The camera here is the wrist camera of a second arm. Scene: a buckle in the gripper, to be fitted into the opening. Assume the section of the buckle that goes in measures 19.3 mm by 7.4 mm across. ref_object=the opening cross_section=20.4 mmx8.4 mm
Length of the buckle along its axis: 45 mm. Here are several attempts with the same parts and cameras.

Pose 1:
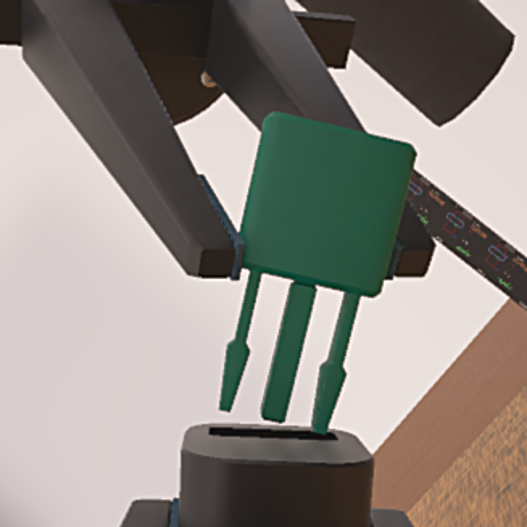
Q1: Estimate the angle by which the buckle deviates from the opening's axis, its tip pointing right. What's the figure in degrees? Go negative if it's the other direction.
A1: -10
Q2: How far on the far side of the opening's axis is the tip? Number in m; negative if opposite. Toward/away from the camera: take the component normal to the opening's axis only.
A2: 0.0022
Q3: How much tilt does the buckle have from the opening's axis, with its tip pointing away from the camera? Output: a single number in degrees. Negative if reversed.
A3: -1
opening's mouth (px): (272, 433)

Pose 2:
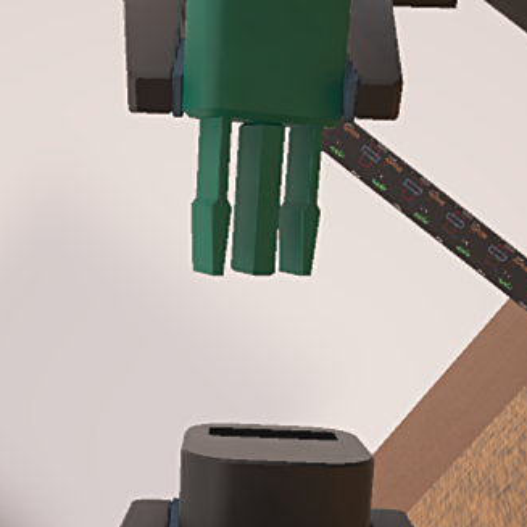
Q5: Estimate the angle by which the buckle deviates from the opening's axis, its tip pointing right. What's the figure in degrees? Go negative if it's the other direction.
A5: -1
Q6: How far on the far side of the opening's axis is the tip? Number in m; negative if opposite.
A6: 0.0020
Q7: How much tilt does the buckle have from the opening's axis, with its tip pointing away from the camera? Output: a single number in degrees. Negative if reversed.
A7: 5
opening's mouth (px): (272, 433)

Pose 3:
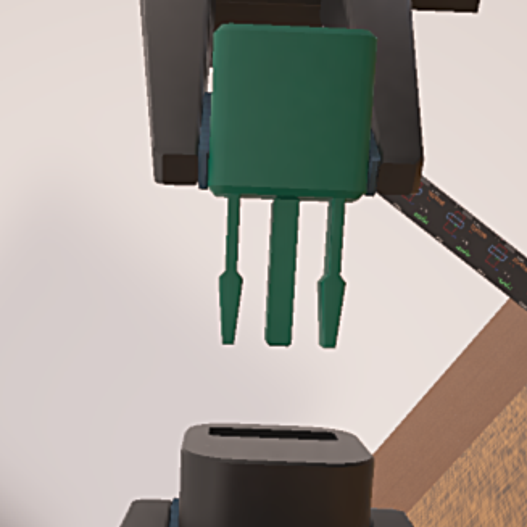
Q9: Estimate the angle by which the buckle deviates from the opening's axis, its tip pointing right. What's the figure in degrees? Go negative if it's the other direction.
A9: 0
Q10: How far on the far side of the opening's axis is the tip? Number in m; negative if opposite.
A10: 0.0000
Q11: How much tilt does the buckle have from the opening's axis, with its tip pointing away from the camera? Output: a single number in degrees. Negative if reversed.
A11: 0
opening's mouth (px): (272, 433)

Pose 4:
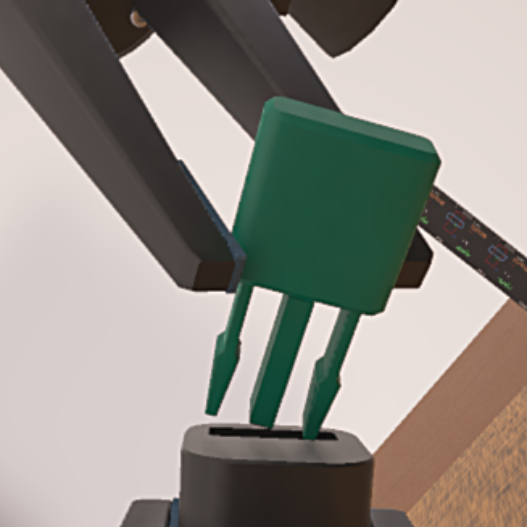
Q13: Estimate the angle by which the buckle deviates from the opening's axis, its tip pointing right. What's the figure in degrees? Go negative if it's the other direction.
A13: -13
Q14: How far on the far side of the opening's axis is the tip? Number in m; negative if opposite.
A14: -0.0030
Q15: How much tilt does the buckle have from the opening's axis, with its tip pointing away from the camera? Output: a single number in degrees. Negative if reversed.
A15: 22
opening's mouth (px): (272, 433)

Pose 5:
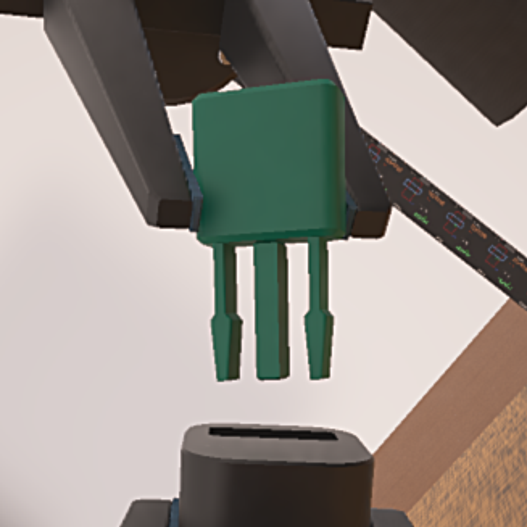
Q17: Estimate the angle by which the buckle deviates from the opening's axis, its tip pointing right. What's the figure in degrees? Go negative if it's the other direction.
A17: 4
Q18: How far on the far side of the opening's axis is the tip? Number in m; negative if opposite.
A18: 0.0060
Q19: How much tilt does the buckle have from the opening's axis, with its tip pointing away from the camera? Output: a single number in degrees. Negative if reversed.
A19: -4
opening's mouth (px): (272, 433)

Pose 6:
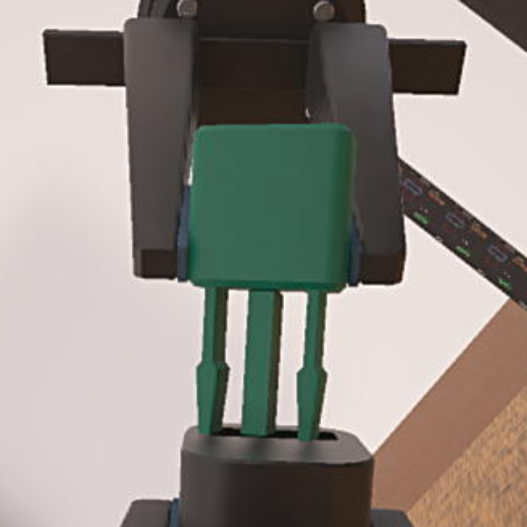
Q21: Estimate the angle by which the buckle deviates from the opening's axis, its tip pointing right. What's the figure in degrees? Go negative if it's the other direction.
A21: 0
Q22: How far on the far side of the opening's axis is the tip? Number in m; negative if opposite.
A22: -0.0050
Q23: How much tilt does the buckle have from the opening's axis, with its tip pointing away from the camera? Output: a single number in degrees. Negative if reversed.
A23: -4
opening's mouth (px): (272, 433)

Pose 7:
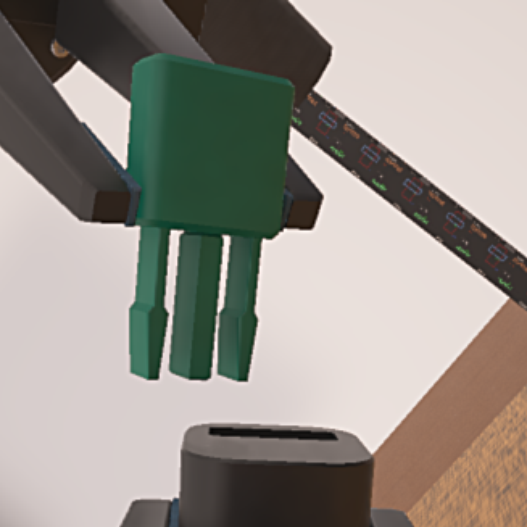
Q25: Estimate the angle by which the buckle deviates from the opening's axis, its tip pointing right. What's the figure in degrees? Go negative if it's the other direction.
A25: -3
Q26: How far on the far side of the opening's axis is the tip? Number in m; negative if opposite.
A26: -0.0007
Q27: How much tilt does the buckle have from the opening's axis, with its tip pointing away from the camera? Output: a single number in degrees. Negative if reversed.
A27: 1
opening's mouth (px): (272, 433)

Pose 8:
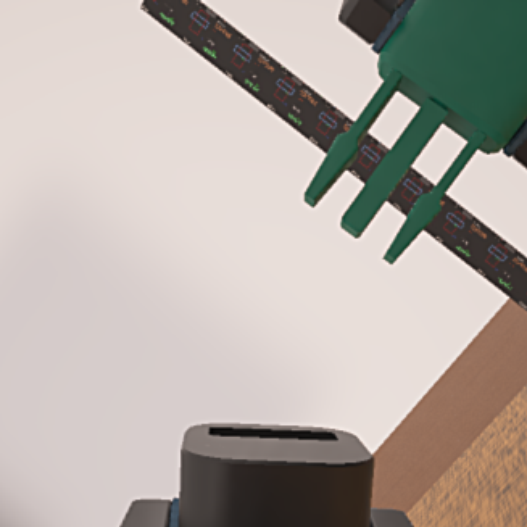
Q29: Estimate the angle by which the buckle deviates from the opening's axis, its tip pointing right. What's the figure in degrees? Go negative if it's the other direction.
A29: -33
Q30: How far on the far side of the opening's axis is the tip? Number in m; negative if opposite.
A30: 0.0051
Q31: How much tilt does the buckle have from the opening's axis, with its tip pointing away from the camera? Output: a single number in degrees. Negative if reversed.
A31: -5
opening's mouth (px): (272, 433)
